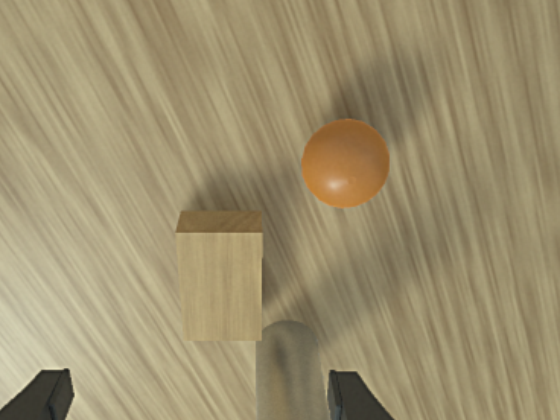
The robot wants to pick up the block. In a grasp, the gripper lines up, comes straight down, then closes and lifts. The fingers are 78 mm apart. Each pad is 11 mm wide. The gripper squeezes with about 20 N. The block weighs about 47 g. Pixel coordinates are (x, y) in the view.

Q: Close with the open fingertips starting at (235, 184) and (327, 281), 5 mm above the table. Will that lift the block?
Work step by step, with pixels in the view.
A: Way in: clear.
The fingers overlap it by 21 mm from their tips.
They meet a corner or a slope.
That's too steep for friction to hold.
Answer: No.
